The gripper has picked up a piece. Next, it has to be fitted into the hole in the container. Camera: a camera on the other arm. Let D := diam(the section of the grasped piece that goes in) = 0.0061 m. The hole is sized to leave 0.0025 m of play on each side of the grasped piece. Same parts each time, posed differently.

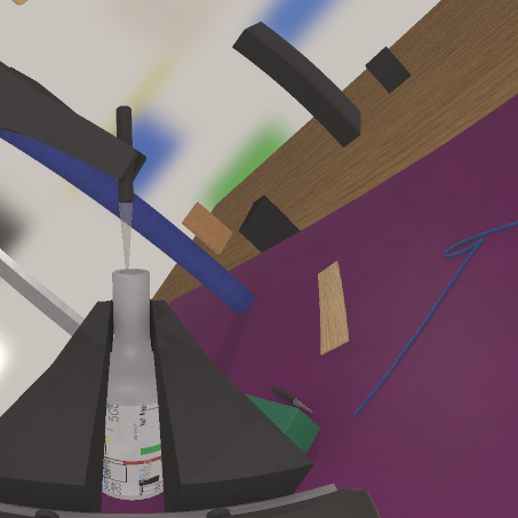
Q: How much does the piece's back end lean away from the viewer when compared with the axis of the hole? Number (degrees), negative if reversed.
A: 0
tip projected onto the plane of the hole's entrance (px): [127, 271]

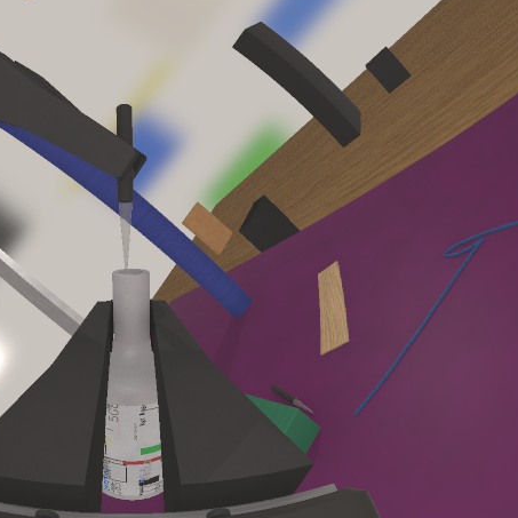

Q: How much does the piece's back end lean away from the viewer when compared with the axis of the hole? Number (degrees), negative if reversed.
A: -5
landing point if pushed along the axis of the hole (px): [126, 270]

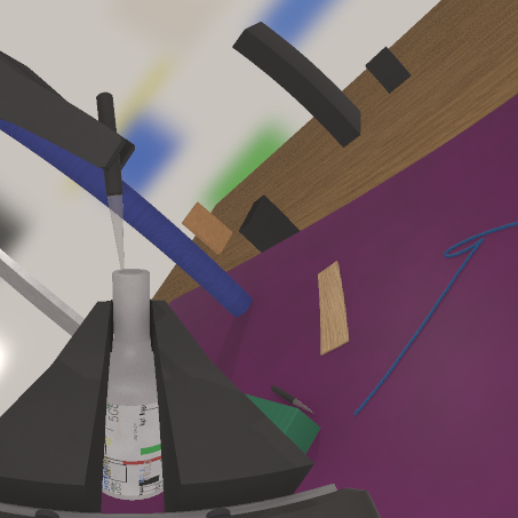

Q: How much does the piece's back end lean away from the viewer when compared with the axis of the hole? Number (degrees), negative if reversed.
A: 2
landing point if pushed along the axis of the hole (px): [122, 278]

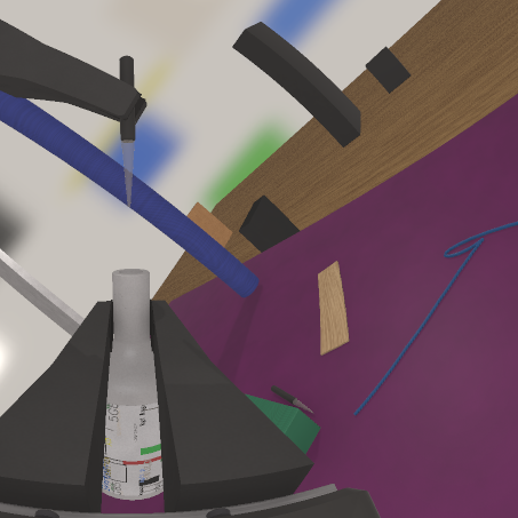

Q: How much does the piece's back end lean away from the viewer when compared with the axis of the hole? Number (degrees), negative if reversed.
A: 0
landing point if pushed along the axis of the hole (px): [130, 269]

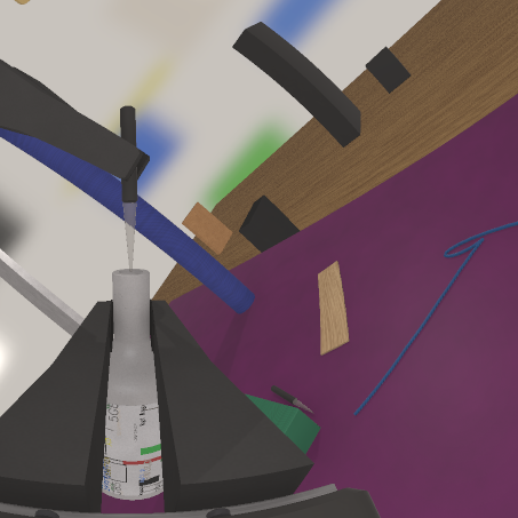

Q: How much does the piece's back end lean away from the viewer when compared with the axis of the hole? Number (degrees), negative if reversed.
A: 0
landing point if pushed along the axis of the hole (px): [130, 271]

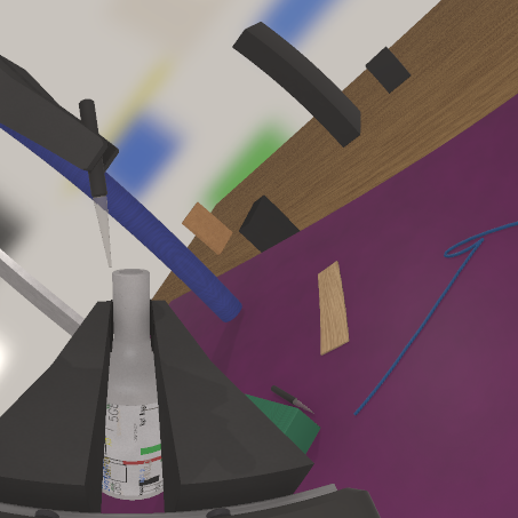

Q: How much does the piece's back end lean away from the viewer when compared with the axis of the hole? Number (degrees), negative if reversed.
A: 1
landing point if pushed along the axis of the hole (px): [110, 274]

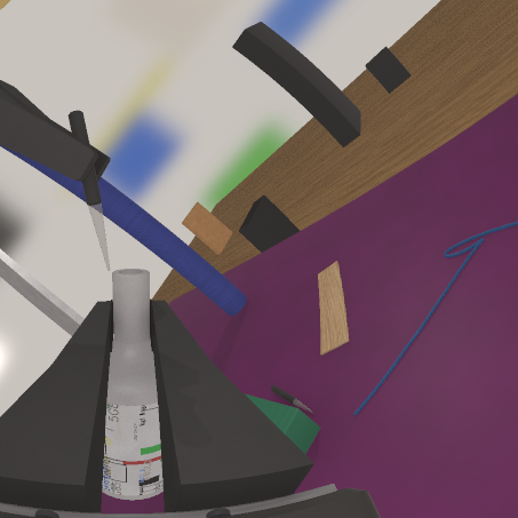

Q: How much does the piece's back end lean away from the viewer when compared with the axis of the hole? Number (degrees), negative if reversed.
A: -2
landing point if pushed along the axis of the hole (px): [109, 270]

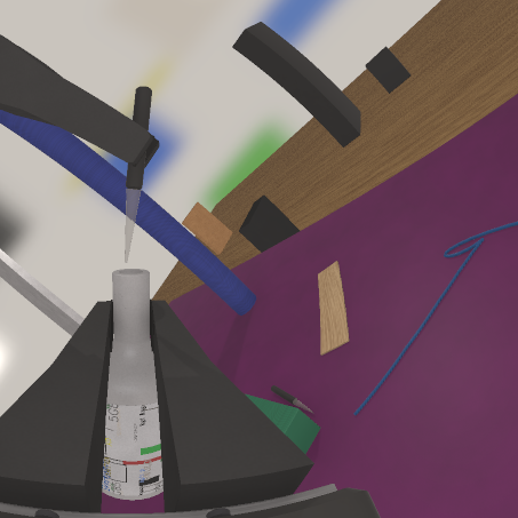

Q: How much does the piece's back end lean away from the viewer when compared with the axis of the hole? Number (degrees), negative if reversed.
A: -3
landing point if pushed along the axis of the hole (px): [126, 275]
